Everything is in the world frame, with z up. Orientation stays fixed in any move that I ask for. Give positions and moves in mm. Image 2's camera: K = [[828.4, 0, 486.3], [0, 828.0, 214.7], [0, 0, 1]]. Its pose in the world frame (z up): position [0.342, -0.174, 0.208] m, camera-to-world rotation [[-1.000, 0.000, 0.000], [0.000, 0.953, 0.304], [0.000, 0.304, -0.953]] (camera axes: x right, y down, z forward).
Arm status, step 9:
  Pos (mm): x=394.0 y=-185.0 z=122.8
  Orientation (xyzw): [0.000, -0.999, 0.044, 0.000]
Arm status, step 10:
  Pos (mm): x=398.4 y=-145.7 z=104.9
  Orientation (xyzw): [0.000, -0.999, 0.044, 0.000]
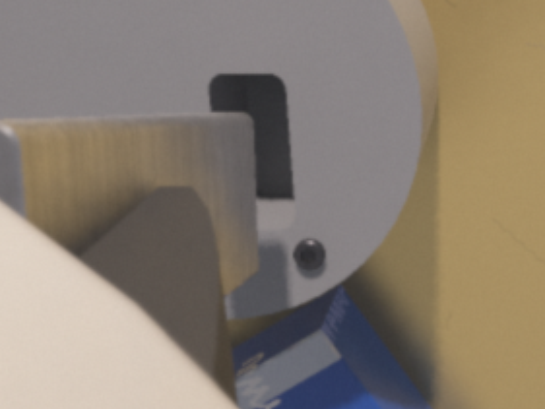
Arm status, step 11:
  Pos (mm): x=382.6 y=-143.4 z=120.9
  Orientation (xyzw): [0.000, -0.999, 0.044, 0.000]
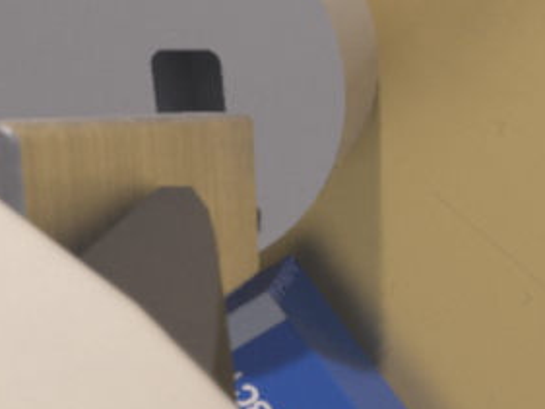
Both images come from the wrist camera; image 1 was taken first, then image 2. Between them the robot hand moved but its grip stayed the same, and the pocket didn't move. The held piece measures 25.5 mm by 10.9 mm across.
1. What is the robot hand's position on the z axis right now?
120.9

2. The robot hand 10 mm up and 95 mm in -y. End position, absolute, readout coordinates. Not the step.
x=382.6 y=-238.4 z=130.9

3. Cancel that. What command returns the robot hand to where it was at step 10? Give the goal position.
x=398.4 y=-145.7 z=104.9
